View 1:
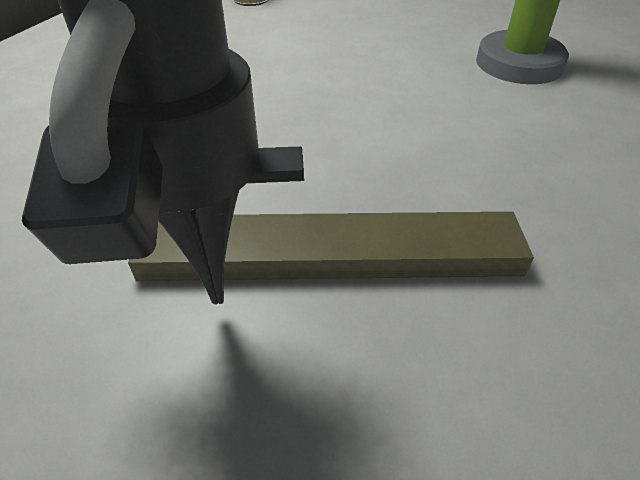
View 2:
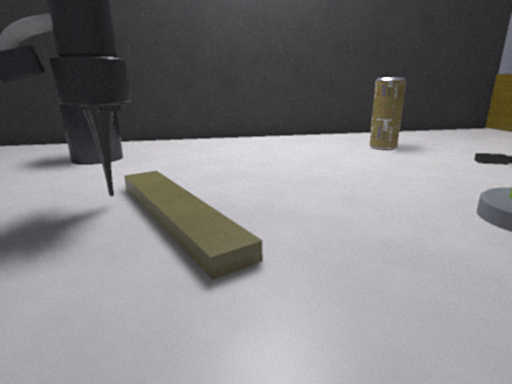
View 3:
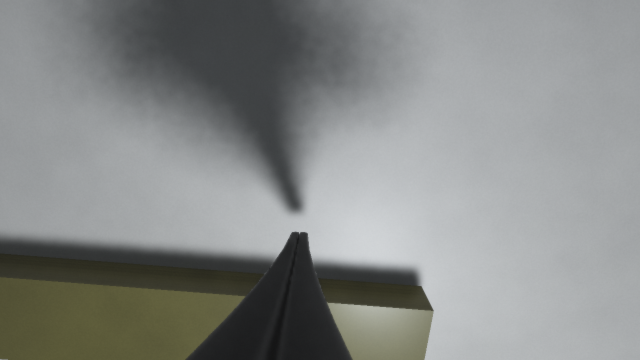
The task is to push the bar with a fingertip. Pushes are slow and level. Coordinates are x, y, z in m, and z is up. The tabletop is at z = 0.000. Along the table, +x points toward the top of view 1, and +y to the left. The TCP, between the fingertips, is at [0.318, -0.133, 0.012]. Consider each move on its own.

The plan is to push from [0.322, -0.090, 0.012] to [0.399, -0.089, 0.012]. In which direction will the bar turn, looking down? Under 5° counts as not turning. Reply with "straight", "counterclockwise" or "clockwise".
clockwise

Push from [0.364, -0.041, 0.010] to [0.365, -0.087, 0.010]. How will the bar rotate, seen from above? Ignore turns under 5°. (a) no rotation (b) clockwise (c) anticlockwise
a

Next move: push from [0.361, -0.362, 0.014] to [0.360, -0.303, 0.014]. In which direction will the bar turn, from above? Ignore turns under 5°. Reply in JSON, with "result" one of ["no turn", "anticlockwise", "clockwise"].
{"result": "no turn"}

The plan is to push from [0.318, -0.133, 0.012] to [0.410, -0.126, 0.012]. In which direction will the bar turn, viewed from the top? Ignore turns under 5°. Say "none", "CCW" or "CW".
CW

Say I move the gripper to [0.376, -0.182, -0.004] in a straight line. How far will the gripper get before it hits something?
About 0.033 m

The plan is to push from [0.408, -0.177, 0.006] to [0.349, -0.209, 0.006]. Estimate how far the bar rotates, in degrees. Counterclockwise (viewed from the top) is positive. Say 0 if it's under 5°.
0
